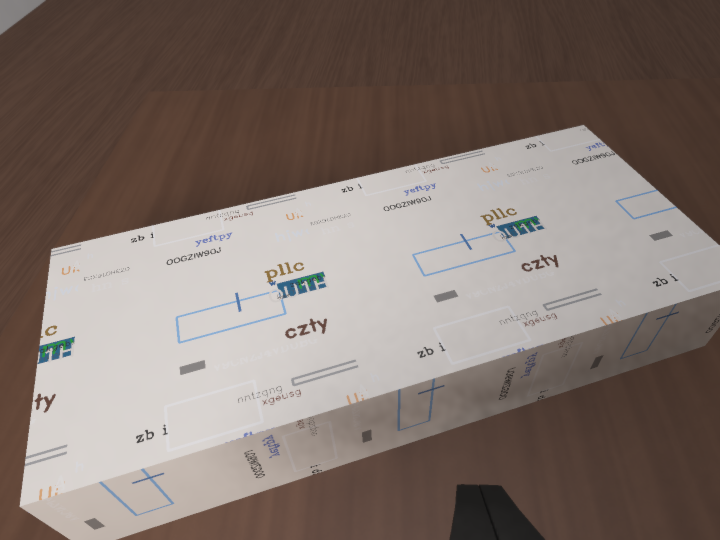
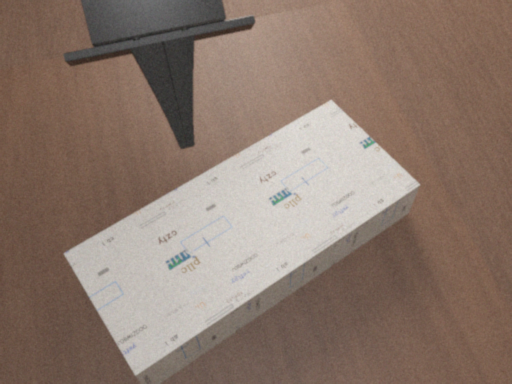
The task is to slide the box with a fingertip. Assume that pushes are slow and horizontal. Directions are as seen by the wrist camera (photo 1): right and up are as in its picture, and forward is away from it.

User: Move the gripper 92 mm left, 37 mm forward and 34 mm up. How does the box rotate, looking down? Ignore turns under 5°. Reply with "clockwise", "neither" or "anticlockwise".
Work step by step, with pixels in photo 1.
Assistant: The push goes from [478, 492] to [165, 337].
In photo 1, it goes mostly left.
The center of mass is at [380, 297]. Projected to the push's height, it's at [380, 276].
The push's line passes below the center of mass.
Pushing left, below the center of mass, turns it clockwise.
Answer: clockwise

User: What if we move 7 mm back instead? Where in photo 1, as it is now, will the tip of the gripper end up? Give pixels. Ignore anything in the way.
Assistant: [485, 505]

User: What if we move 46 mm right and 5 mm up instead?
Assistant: [661, 470]
